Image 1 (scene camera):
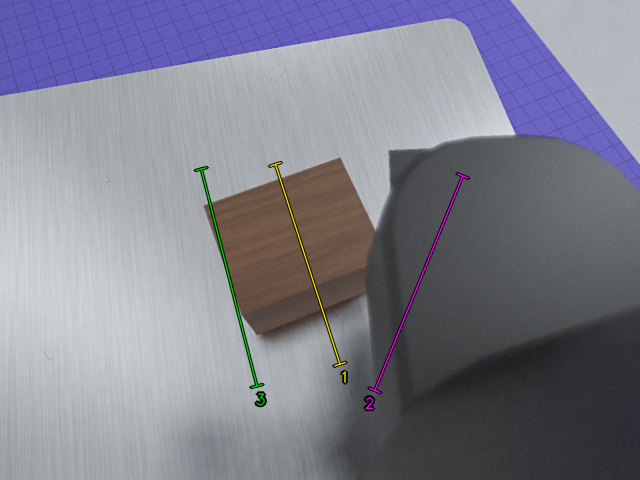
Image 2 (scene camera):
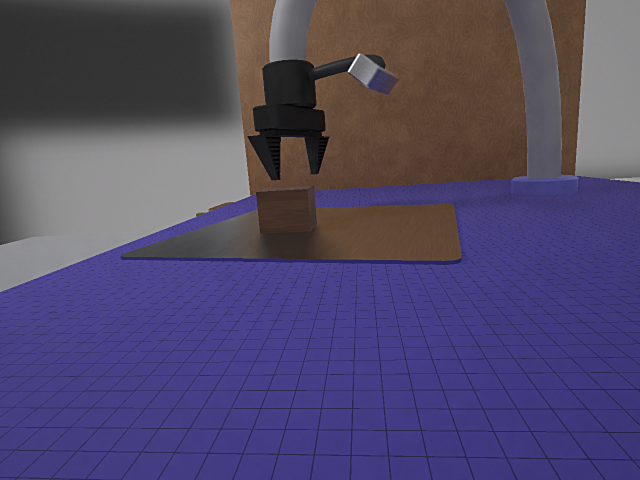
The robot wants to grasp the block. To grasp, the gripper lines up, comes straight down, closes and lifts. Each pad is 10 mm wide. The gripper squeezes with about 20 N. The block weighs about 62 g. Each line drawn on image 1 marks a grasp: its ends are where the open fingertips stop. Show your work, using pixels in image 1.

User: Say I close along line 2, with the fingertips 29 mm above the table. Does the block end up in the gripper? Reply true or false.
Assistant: Open fingertips: [374, 390] and [462, 175]
Way in: clear.
Between the pads: nothing. They close 10 mm to the side of it.
Answer: false
